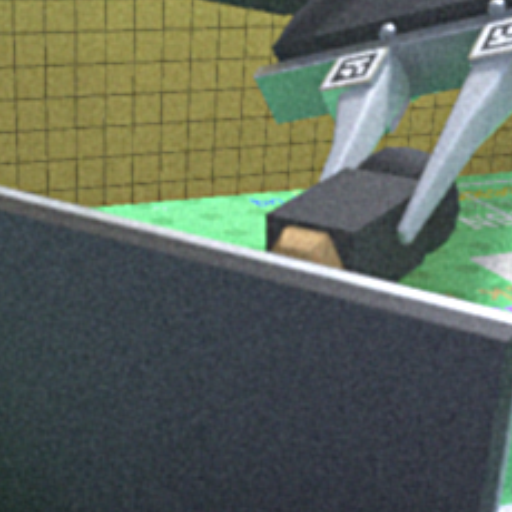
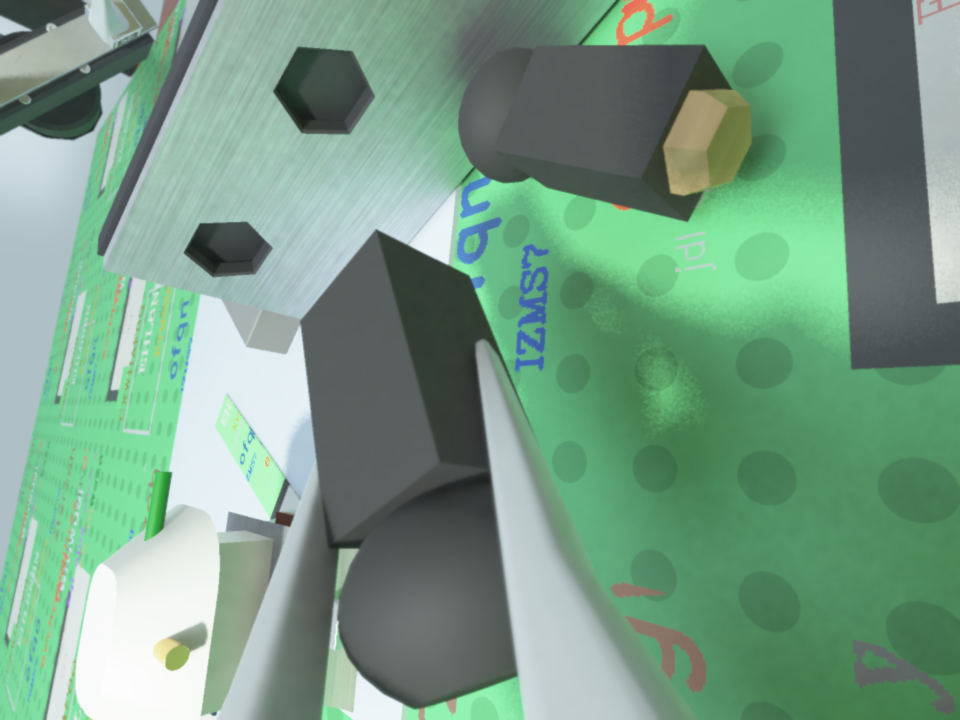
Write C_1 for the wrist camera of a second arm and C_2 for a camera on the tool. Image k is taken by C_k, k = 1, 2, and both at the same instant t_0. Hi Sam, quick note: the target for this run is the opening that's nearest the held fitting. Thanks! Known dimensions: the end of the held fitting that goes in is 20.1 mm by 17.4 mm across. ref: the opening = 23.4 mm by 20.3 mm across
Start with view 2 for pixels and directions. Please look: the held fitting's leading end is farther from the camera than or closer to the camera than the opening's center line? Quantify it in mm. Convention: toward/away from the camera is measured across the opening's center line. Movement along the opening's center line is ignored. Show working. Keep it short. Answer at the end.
View 2: tip at [379, 271], opening at [325, 94]
View 1: tip at [293, 274], opening at [137, 352]
Let g be the gap along the axis, d the offset away from view 2's camera, and s the offset to the right in view 2
s ≈ -0.7 mm
In view 2 it looks 30.9 mm out along the axis: 0.49 g + 0.87 d = 30.9
In view 1 it looks 41.1 mm out along the axis: 0.66 g + 0.09 d - 0.75 s = 41.1
Solving: g = 61.3 mm, d = 1.0 mm
=> farther, 1.0 mm
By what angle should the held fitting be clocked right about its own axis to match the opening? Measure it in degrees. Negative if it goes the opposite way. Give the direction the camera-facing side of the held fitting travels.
-1
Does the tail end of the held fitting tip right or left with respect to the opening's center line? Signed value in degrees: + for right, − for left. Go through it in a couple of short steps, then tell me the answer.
Tip at [379, 271]
50 mm back along its center line: [443, 520]
If it were straight, that would be at [459, 520]
The difference has a component of 14.0 px left
At about 7.19 px/mm, that's 14.0 / 7.19 = 1.9 mm
Its tail end leans asin(1.9 / 50) = 2° that way, so its tip points right
=> -2
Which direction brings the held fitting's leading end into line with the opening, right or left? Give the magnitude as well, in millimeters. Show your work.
Tip at [379, 271], opening at [325, 94]
Gap along the axis ≈ 61.4 mm
Pushed straight in, it lands at [324, 98]
Its miss has a component of 2.9 px left
Scale that way ≈ 4.02 px/mm
Offset = 2.9 / 4.02 = 0.7 mm
=> right, 0.7 mm
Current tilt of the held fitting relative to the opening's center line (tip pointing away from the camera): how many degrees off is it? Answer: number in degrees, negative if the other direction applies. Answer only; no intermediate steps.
3
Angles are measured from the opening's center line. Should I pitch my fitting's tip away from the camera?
No.
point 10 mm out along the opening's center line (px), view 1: [165, 337]
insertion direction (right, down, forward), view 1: [-0.52, 0.39, -0.76]
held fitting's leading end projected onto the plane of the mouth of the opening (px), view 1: [141, 354]
